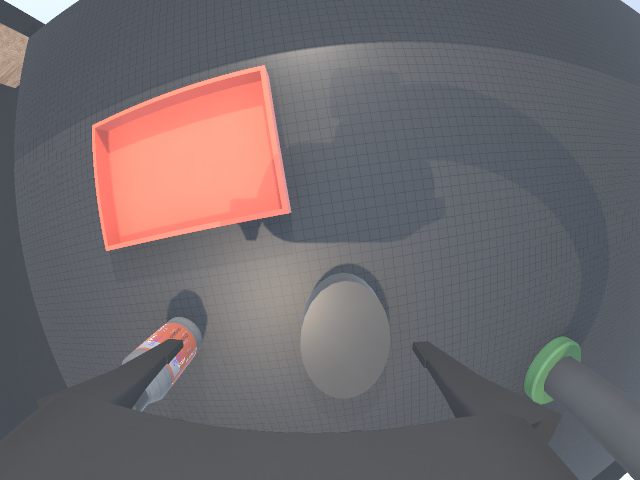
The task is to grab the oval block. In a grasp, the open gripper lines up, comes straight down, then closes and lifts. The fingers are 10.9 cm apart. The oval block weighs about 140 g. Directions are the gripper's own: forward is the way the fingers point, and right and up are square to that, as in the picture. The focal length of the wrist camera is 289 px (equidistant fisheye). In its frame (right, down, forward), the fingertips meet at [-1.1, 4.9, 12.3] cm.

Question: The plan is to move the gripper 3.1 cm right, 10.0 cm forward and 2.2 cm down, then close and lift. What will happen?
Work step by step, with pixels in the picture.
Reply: Open fingertips: [275, 312] and [408, 309]
Their height above the table: 1.5 cm
Way in: clear.
The fingers overlap it by 1.1 cm from their tips.
Width at the pads: 6.4 cm
Once gripped, the pads press on it about 15° from head-on.
Weight: about 140 g
Center of mass: [344, 338], 2.5 cm horizontally from the middle of where it's gripped
The pads can hold that.
Answer: It's held firmly, and lifts cleanly.
